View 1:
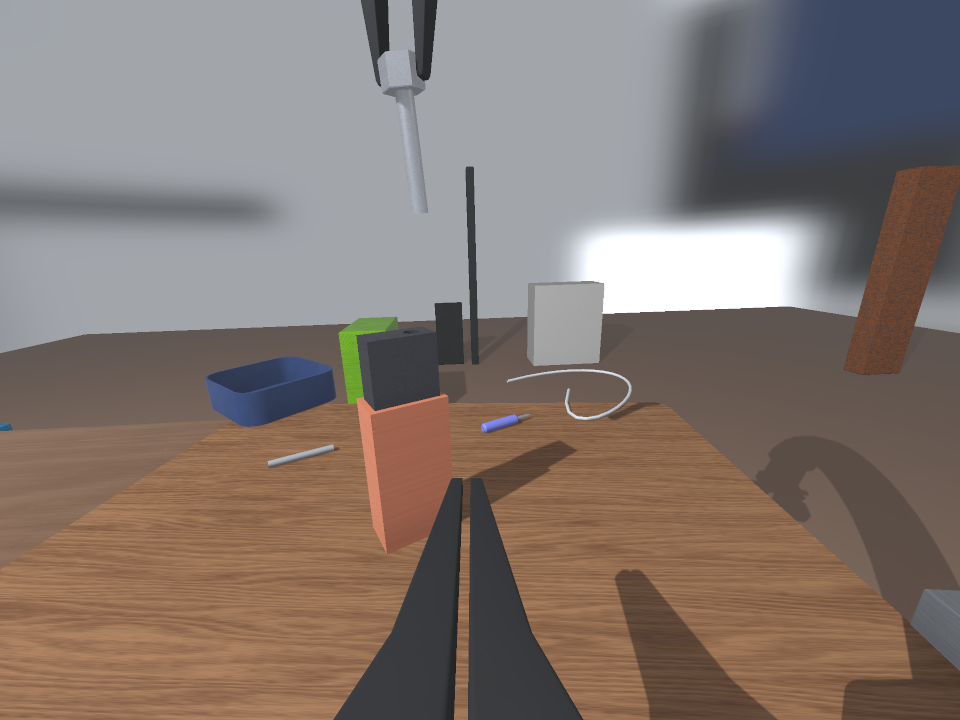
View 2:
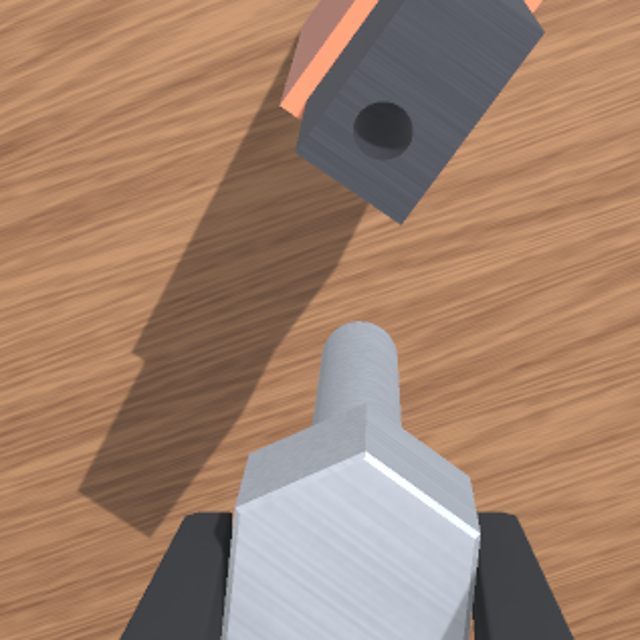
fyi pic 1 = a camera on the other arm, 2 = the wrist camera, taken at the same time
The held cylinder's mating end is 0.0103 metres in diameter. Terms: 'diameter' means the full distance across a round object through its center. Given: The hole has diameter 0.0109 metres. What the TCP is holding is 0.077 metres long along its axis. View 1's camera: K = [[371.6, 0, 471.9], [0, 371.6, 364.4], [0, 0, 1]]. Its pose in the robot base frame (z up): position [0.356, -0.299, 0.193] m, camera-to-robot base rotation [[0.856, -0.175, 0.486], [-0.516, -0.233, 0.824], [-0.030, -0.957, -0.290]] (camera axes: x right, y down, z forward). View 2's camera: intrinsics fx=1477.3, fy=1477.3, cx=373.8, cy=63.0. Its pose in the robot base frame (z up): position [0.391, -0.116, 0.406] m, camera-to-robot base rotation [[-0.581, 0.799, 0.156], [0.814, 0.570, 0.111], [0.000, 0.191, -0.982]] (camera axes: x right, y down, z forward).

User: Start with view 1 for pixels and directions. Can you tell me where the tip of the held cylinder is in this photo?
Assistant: (420, 213)

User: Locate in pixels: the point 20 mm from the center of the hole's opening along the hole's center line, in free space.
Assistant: (408, 300)

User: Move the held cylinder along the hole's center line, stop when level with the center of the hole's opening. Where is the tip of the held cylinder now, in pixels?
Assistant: (427, 327)

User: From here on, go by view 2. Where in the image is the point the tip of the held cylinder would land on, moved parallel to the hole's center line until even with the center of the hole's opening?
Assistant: (363, 208)

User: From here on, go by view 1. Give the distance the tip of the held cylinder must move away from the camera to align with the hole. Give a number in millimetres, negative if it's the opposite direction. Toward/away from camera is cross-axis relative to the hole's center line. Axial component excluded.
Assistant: -10.4

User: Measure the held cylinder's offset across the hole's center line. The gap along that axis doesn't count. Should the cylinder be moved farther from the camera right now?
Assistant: No

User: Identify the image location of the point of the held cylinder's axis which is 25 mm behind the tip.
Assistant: (414, 167)

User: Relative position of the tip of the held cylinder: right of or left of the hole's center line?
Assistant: Right

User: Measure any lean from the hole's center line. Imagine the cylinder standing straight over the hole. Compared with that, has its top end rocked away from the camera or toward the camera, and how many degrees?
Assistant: Toward the camera, 7 degrees.

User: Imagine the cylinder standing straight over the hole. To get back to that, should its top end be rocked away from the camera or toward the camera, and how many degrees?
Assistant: Away from the camera, 7 degrees.

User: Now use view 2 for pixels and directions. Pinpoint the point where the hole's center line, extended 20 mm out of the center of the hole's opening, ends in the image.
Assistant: (383, 159)

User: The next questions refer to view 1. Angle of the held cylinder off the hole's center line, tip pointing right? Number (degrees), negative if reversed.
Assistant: 4

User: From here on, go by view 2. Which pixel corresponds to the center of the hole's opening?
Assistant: (383, 131)

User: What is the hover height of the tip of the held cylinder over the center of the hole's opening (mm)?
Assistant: 71.3

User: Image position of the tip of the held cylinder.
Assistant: (359, 358)

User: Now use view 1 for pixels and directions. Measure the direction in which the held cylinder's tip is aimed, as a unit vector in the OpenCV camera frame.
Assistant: [0.08, 0.91, 0.41]

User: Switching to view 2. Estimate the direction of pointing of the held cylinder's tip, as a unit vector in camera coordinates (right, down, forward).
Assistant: [0.00, -0.06, 1.00]

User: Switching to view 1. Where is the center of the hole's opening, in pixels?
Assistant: (411, 331)

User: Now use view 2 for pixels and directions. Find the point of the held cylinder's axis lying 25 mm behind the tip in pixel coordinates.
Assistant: (357, 412)
